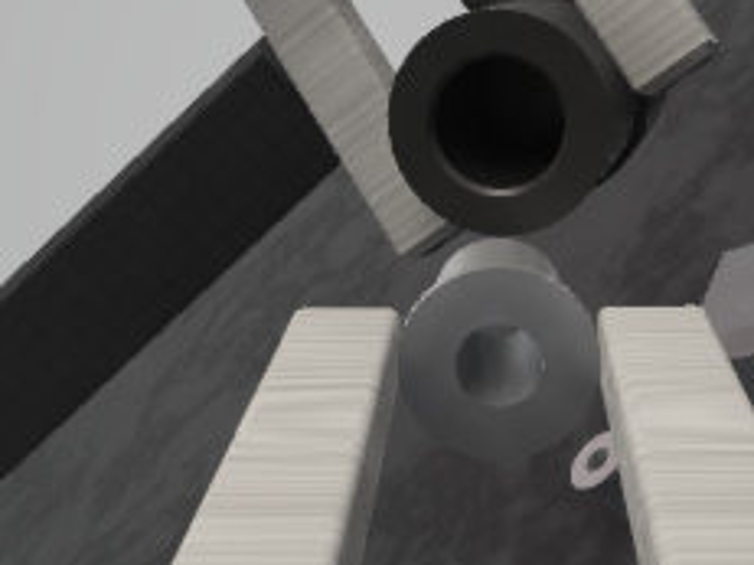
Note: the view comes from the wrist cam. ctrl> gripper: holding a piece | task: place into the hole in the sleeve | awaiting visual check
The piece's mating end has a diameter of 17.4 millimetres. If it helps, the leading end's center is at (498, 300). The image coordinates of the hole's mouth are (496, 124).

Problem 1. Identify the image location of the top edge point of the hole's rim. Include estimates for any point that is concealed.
(496, 57)

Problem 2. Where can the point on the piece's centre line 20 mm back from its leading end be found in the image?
(499, 357)

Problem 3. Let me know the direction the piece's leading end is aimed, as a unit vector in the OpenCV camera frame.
[0.02, -0.22, 0.97]

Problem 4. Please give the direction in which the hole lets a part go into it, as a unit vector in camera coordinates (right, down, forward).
[0.26, -0.19, 0.95]

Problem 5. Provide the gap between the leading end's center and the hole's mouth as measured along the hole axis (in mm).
3.6 mm

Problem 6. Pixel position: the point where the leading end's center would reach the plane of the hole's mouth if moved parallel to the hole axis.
(505, 293)

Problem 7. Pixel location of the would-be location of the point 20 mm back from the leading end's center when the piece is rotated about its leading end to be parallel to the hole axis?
(459, 350)

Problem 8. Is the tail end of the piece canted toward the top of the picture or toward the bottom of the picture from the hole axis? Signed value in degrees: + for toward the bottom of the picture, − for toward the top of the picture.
2

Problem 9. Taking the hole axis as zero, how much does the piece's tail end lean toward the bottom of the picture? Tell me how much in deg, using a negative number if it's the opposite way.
2

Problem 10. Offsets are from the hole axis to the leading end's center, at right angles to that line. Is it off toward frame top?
No

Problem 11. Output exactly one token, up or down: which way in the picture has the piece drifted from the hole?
down

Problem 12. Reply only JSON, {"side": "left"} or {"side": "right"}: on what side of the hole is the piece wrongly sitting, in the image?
{"side": "right"}

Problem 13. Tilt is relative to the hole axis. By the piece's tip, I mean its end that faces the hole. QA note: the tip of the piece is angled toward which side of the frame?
Left

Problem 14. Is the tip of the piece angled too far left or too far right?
Too far left
